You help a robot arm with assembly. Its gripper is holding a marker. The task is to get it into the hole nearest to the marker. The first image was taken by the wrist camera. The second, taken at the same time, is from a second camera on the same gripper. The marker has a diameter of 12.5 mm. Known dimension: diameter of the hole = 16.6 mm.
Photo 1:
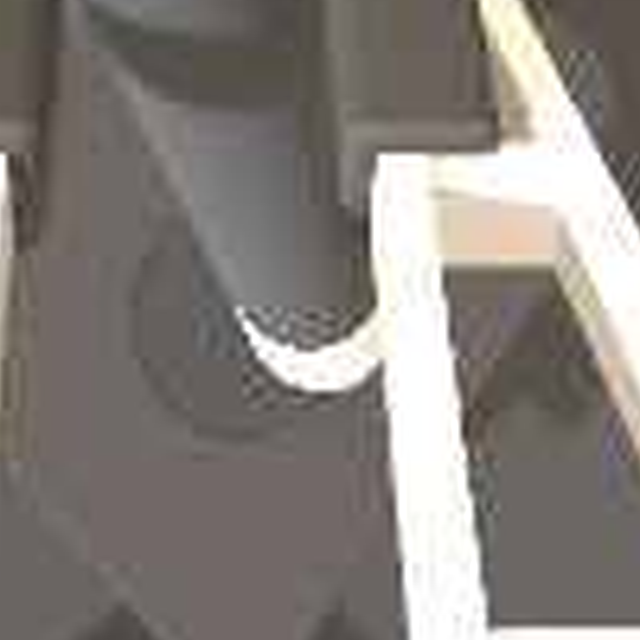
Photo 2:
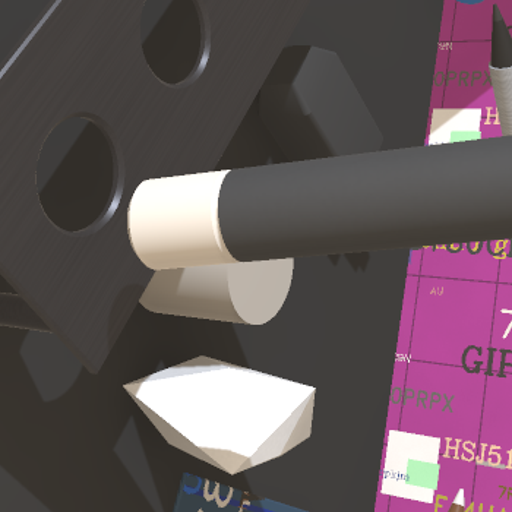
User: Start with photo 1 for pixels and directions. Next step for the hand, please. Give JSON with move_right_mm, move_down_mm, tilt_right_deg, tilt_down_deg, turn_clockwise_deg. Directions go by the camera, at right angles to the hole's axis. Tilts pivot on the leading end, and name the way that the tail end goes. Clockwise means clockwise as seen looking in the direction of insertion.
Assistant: {"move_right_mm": -6.6, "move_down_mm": 0.3, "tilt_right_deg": 8, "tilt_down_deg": 9, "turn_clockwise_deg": 0}
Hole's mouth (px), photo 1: (236, 314)
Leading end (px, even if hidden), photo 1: (322, 301)
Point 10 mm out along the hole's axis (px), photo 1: (239, 307)
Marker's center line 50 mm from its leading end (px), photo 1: (249, 96)
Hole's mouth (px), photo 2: (82, 174)
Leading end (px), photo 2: (147, 225)
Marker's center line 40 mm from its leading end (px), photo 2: (424, 195)
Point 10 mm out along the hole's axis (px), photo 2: (136, 176)
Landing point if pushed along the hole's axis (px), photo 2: (82, 220)
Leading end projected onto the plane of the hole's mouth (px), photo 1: (314, 310)
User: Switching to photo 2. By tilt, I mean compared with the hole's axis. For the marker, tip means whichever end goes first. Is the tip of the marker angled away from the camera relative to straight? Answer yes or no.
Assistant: no
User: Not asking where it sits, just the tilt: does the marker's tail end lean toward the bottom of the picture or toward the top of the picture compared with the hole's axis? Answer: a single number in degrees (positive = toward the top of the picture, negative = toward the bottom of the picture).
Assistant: +8.5
